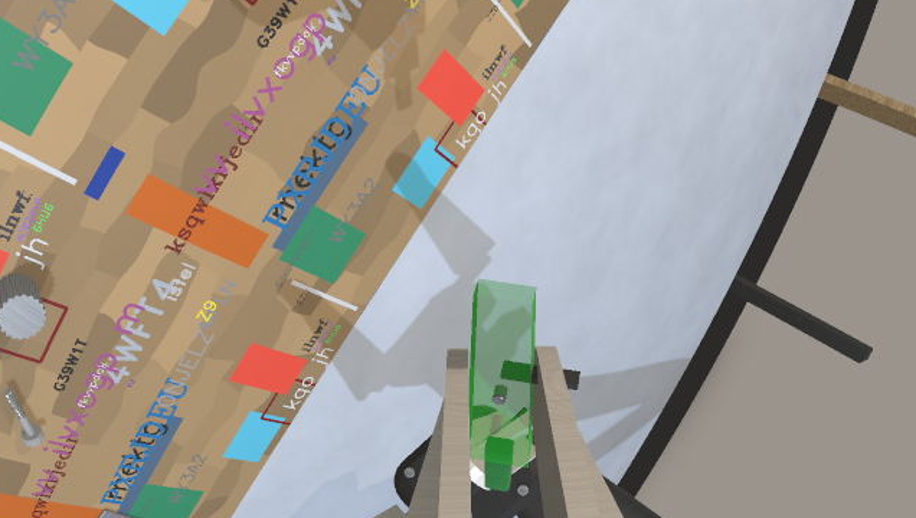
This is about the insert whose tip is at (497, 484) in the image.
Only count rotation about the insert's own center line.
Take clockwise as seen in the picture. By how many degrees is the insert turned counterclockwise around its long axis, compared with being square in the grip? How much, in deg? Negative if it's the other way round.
-14

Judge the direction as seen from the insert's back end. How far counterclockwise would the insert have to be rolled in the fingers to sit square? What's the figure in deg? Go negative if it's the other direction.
+14

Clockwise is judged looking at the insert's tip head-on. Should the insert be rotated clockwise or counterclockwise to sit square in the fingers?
clockwise
